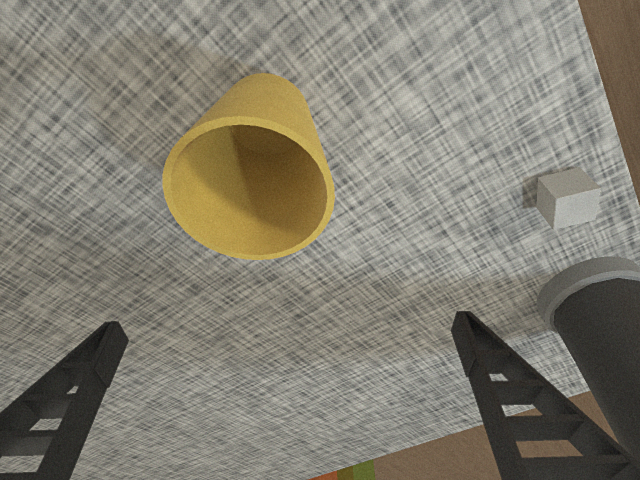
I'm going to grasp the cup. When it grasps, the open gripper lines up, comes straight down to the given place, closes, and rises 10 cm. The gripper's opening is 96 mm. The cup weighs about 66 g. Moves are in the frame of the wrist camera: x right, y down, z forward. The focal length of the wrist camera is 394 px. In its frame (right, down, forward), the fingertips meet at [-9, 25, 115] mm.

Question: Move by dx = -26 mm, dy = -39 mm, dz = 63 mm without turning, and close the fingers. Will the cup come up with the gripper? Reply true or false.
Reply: false
